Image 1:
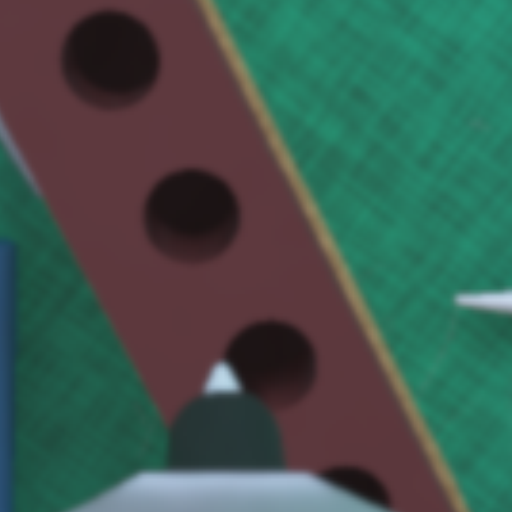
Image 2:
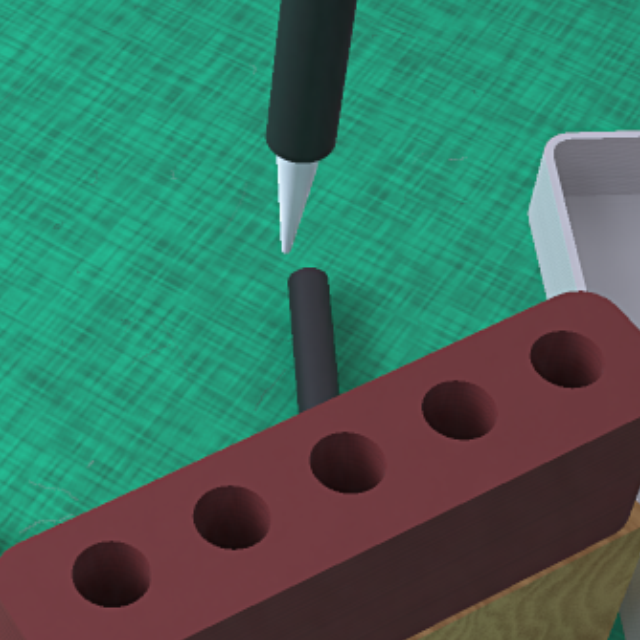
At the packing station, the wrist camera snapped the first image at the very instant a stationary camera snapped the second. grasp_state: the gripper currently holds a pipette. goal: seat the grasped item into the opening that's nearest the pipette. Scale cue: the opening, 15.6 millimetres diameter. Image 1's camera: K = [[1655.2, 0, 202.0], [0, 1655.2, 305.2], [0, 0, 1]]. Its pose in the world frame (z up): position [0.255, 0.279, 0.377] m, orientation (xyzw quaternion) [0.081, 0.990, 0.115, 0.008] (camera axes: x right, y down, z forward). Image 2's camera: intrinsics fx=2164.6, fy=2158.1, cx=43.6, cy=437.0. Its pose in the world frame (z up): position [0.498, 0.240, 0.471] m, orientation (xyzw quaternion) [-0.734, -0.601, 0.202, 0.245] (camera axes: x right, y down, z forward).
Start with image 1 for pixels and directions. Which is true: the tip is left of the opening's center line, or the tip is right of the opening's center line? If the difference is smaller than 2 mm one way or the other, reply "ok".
Right

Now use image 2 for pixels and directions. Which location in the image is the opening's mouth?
(232, 517)

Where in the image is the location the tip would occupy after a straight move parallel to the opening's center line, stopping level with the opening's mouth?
(253, 501)

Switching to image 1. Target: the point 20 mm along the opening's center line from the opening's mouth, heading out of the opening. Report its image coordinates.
(191, 240)

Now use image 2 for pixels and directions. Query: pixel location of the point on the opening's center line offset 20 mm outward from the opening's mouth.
(239, 457)

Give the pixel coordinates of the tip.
(286, 250)

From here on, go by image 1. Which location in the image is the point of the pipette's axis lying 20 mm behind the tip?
(223, 422)

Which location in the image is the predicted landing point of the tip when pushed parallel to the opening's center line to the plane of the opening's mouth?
(215, 245)

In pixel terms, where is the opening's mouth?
(191, 216)

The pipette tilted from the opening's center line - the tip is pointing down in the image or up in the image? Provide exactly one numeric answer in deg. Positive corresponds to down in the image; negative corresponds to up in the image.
0.0

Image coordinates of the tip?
(221, 371)

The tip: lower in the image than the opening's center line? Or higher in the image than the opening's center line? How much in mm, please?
5 mm lower

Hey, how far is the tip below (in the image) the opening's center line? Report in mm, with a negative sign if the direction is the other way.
5

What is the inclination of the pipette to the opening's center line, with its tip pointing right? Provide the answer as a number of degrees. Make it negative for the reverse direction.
0.0

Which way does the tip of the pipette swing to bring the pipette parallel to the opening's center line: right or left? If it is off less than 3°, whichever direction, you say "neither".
neither

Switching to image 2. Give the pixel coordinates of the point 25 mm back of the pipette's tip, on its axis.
(299, 147)

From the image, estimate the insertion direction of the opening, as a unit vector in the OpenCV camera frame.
[0.00, 0.60, 0.80]
